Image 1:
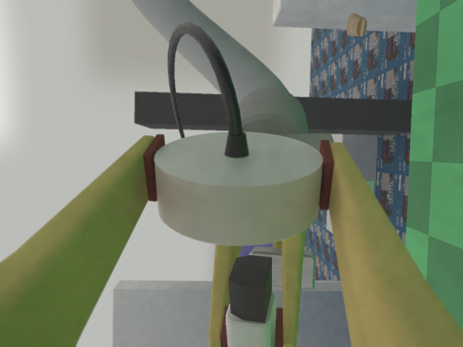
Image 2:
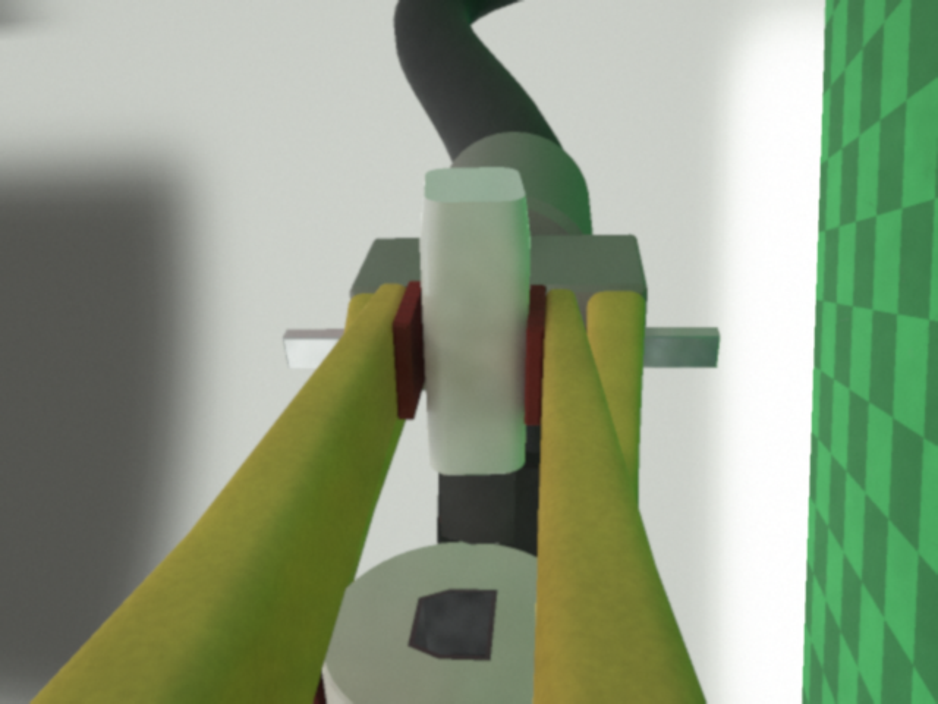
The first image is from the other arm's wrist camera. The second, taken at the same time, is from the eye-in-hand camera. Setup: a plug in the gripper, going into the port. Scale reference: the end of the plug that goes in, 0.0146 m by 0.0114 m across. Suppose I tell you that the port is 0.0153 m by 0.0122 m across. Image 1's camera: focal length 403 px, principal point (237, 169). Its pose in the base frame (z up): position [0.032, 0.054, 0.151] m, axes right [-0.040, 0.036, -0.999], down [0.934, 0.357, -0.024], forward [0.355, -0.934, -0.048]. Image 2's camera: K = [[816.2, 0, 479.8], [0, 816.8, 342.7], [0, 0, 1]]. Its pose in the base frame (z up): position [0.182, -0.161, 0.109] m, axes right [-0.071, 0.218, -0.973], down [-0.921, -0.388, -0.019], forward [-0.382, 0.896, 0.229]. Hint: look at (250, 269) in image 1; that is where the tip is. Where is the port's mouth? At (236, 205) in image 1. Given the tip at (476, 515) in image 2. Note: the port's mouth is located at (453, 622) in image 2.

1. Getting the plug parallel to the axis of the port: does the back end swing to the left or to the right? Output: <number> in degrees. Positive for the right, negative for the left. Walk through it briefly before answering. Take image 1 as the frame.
Tip at (250, 269)
30 mm back along its center line: (252, 339)
If it were straight, that would be at (248, 345)
The difference has a component of 4.4 px to the right
At about 2.96 px/mm, that's 4.4 / 2.96 = 1.5 mm
Its back end leans asin(1.5 / 30) = 3° that way, so its tip points to the left
So: -3
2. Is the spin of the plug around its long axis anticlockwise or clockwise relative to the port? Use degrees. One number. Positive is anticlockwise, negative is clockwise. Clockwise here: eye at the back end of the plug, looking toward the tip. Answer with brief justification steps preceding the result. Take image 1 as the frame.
Across its tip, its midline runs from (232, 267) to (268, 271)
Matched to the port, that would run from (231, 268) to (268, 269)
So it's rolled about 7° anticlockwise
So: +7
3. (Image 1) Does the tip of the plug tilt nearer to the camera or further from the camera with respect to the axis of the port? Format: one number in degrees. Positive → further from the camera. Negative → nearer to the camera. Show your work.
Tip at (250, 269)
30 mm back along its center line: (252, 339)
If it were straight, that would be at (248, 345)
The difference has a component of 5.6 px further from the camera
At about 2.24 px/mm, that's 5.6 / 2.24 = 2.5 mm
Its back end leans asin(2.5 / 30) = 5° that way, so its tip points nearer to the camera
So: -5
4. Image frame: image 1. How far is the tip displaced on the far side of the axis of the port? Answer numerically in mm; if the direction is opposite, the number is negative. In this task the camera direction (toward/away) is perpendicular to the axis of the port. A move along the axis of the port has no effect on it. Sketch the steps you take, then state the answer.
Image 1: tip at (250, 269), port at (236, 205)
Image 2: tip at (476, 515), port at (453, 622)
Let g be the gap along the axis, d the offset away from image 1's camera, and s the offset to the right in image 1
s ≈ 4.4 mm
In image 1 it looks 19.7 mm out along the axis: 0.9 g - 0.44 d + 0.01 s = 19.7
In image 2 it looks 16.4 mm out along the axis: 0.75 g - 0.65 d - 0.16 s = 16.4
Solving: g = 20.6 mm, d = -2.6 mm
So: -2.6
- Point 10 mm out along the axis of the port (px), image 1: (236, 234)
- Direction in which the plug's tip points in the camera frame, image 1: [-0.04, -0.90, -0.43]
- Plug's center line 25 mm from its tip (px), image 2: (475, 385)
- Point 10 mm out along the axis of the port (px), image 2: (450, 575)
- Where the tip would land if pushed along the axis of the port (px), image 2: (481, 614)
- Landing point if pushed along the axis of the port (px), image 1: (251, 209)
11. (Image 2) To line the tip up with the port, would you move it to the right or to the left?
Left
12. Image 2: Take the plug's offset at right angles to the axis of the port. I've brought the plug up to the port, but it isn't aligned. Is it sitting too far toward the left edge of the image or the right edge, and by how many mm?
The right edge, 4.9 mm
